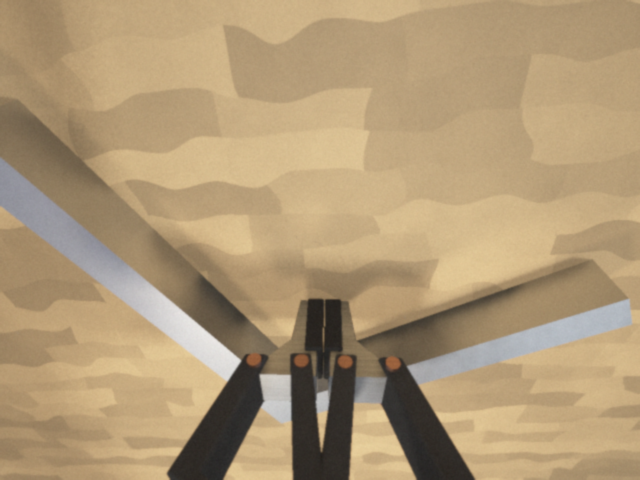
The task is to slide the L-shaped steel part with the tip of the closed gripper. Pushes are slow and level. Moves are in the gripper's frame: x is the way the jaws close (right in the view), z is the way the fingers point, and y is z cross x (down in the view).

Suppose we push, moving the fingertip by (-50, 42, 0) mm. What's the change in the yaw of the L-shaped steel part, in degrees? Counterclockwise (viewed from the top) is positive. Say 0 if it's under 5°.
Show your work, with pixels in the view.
The push goes from (324, 314) to (216, 371).
In the view, it goes mostly left.
The center of mass is at (302, 323).
The push's line passes through the center of mass.
Pushing left, through the center of mass, slides it with almost no turn.
Answer: 0
